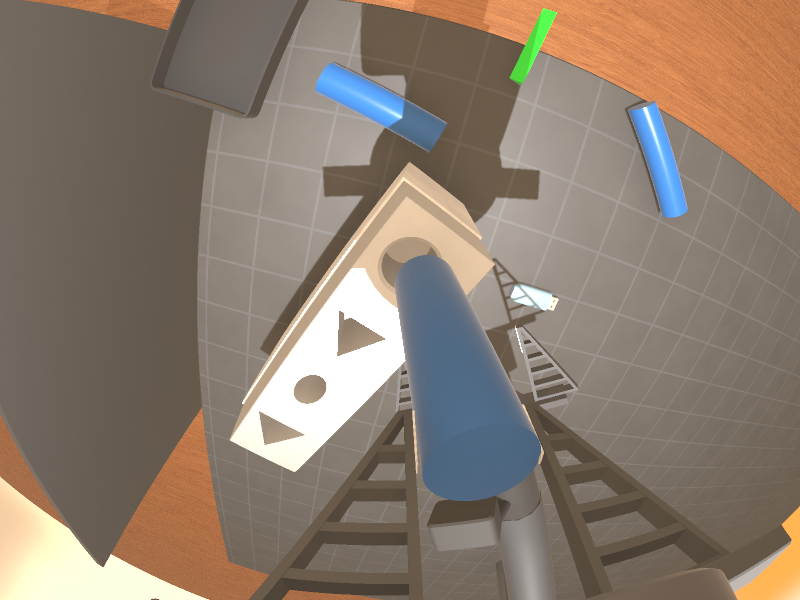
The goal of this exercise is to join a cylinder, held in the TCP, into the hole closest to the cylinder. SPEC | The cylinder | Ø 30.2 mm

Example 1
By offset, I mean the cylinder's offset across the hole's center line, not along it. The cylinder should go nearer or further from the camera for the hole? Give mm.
Nearer, 3.2 mm.
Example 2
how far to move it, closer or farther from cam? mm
closer, 3.2 mm
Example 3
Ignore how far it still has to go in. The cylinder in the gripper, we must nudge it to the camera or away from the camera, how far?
To the camera, 3.2 mm.
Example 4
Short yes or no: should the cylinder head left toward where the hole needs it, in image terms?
Yes
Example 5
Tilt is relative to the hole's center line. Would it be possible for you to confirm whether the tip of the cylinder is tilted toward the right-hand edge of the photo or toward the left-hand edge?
It is tilted toward the left-hand edge.
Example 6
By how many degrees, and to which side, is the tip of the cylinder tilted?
3° to the left
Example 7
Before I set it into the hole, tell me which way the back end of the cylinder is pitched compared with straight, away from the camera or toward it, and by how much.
Toward the camera by 2°
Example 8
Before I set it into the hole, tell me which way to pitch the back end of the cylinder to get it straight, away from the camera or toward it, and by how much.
Away from the camera by 2°
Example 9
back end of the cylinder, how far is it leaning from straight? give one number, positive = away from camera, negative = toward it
-2°
